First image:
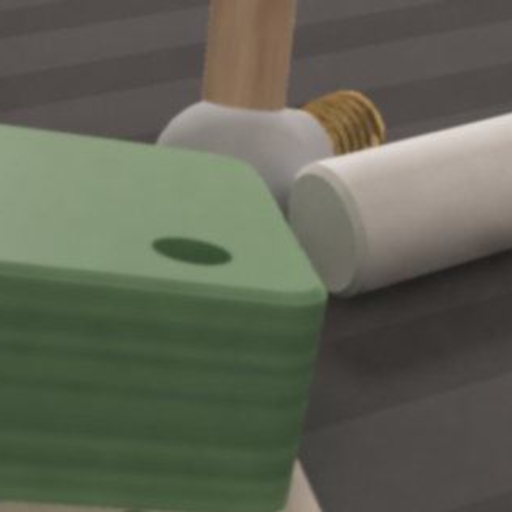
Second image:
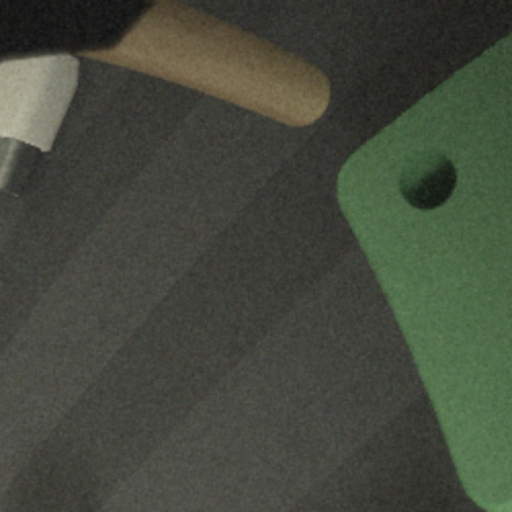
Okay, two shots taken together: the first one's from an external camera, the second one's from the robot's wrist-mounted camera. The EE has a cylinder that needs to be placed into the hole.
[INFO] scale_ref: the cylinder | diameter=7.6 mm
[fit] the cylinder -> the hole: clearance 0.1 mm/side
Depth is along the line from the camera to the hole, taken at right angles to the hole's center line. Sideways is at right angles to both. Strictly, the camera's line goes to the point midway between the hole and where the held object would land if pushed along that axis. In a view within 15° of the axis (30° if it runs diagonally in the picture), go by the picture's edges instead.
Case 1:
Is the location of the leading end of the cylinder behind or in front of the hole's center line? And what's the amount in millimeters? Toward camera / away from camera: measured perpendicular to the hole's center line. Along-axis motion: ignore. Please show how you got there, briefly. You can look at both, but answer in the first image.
The first image: tip at (243, 104), hole at (192, 251)
The second image: tip at (298, 93), hole at (426, 178)
Let g be the gap along the axis, d the offset away from the first image's camera, and s the offset to the right in the first image
s ≈ 2.4 mm
In the first image it looks 14.2 mm out along the axis: 0.95 g + 0.3 d = 14.2
In the second image it looks 14.8 mm out along the axis: 0.61 g - 0.64 d + 0.47 s = 14.8
Solving: g = 16.7 mm, d = -5.5 mm
Answer: 5.5 mm in front

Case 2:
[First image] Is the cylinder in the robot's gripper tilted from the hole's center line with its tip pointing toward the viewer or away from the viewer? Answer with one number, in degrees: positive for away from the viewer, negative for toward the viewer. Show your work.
If it were straight, the cylinder would be seen about 76° from end-on
It's seen about 83° from end-on
Its rear end leans 83 - 76 = 7° away from the viewer, so its tip points toward the viewer
Answer: -7

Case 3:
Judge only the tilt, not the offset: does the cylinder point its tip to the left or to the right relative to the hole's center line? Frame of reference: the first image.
right
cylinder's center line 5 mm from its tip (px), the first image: (248, 50)
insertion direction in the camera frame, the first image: [-0.23, 0.92, 0.32]
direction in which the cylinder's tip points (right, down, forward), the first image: [-0.15, 0.96, 0.22]
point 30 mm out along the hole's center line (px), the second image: (228, 74)
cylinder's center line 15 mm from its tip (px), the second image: (194, 49)
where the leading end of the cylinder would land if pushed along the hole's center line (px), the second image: (396, 148)
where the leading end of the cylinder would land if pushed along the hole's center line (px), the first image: (214, 273)

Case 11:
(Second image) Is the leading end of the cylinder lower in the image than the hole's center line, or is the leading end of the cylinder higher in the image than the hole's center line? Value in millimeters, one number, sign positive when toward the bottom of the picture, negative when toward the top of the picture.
-1.3

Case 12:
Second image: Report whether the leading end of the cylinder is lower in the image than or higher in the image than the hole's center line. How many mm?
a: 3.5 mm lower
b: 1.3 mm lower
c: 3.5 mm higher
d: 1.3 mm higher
d

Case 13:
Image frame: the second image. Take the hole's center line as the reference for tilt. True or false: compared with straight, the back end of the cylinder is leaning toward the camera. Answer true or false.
true
